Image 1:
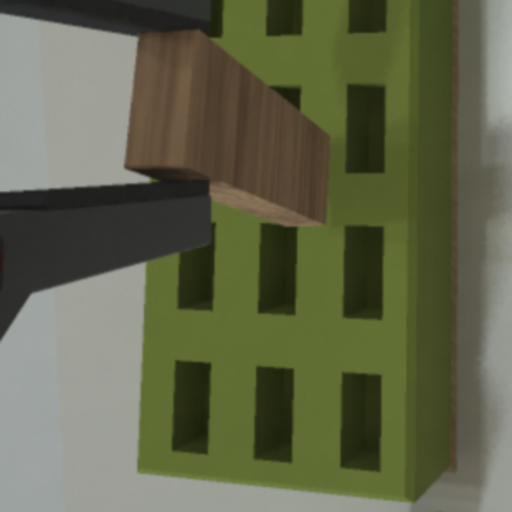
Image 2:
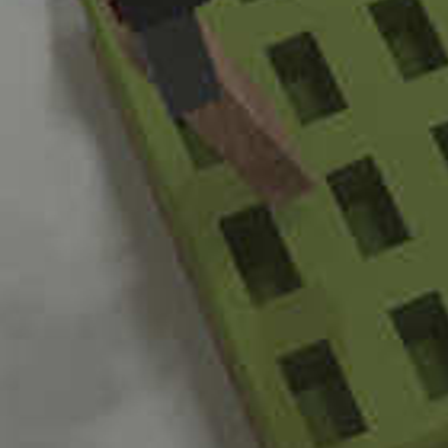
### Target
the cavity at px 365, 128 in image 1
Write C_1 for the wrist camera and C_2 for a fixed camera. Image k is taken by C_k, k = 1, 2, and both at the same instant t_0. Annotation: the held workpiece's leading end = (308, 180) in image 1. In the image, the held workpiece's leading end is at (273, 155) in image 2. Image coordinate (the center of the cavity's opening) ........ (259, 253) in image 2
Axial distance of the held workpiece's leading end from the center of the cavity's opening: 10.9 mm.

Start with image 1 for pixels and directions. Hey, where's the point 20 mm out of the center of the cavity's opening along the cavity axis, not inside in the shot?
(330, 126)
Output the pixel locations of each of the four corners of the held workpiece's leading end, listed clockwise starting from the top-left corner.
(291, 136), (330, 135), (326, 225), (286, 226)
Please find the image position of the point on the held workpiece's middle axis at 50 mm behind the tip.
(239, 141)
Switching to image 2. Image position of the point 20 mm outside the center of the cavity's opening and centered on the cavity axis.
(239, 198)
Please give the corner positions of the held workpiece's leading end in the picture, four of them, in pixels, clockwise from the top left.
(229, 124), (270, 100), (317, 187), (275, 212)
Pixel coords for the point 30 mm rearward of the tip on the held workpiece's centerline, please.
(225, 105)
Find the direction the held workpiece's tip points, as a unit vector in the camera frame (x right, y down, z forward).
[0.29, 0.44, 0.85]
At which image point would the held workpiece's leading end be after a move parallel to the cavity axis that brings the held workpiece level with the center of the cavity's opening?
(283, 185)
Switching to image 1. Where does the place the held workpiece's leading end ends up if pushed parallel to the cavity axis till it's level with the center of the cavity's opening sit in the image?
(328, 178)
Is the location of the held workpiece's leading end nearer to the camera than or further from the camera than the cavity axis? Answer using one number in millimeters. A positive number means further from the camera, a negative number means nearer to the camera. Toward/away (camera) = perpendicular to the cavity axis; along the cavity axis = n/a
10
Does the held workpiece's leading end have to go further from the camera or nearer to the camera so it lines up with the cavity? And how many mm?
Nearer, 10 mm
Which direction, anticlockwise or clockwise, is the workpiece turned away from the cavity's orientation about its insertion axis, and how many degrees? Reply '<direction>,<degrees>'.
anticlockwise,2.4
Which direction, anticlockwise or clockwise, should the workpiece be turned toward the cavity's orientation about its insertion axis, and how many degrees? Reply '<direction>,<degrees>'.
clockwise,2.4
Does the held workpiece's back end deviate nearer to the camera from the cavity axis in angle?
Yes
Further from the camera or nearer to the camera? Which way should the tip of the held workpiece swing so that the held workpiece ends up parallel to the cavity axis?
Nearer
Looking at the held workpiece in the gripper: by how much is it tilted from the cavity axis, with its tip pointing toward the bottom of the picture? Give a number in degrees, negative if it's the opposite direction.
10.3
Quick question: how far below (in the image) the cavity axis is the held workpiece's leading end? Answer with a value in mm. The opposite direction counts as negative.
12
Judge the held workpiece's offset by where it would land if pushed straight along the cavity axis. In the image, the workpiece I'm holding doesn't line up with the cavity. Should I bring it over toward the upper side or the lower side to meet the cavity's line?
upper
